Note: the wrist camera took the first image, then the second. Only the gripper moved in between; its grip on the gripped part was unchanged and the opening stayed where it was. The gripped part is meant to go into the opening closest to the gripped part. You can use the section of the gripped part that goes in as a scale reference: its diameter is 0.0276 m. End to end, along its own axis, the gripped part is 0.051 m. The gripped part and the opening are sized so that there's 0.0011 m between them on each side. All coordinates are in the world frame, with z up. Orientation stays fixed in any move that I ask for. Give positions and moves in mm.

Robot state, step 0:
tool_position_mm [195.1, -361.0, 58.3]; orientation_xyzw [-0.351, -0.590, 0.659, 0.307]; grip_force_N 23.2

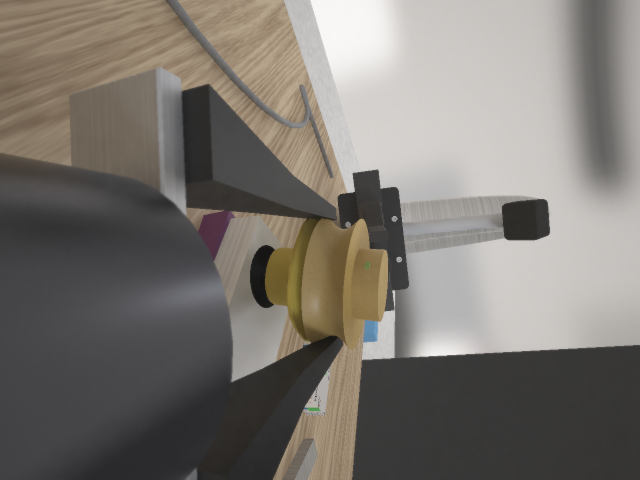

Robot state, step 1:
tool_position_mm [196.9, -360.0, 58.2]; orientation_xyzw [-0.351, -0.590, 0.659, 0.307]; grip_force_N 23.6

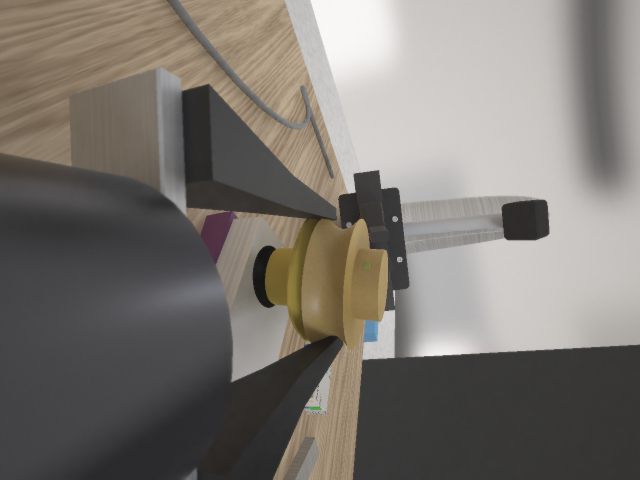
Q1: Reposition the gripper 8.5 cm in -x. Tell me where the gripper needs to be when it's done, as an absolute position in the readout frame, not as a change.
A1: [111.9, -360.0, 58.2]

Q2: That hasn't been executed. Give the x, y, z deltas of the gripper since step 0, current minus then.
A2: [1.8, 1.0, -0.1]

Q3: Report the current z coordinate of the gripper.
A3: 58.2 mm
